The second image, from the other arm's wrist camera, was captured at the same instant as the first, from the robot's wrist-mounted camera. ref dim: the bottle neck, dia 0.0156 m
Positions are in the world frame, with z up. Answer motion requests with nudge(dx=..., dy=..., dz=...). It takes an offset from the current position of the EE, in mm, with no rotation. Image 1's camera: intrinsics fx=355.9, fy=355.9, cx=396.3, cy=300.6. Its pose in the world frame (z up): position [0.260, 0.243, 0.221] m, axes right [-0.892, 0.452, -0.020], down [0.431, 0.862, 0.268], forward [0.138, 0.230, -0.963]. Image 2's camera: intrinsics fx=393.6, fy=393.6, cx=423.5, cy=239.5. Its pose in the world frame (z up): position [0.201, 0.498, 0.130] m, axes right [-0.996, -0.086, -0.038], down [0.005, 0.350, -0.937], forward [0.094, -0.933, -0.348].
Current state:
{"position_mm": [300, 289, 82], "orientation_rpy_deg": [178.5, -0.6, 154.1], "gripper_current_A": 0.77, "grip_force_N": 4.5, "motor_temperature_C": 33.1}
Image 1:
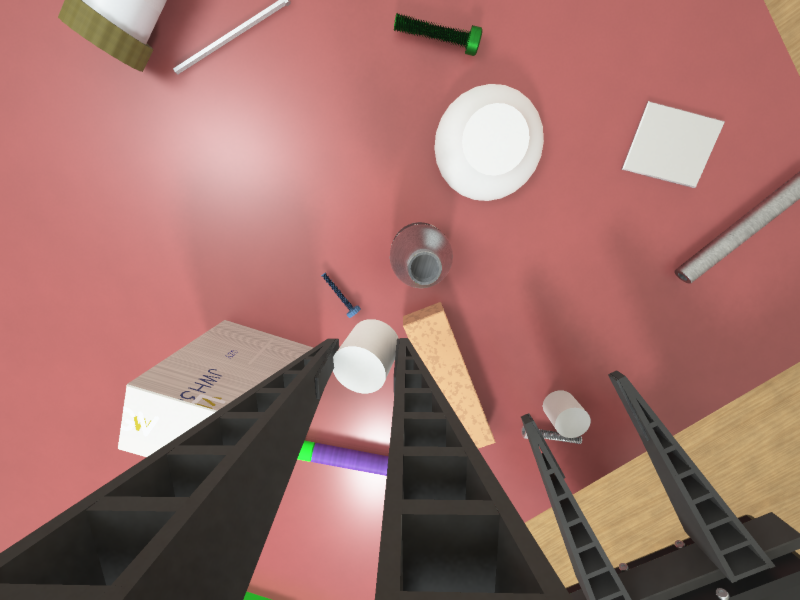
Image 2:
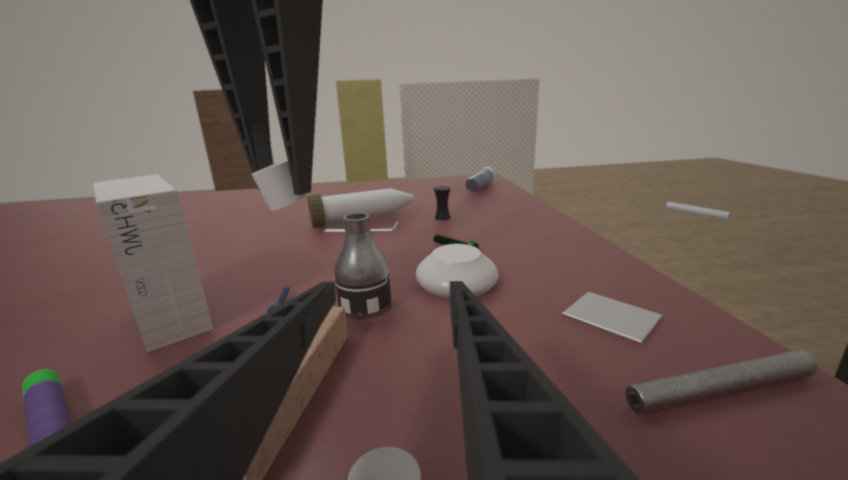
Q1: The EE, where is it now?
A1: [300, 289, 82]

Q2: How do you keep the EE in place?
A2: nudge(dx=0, dy=0, dz=0)
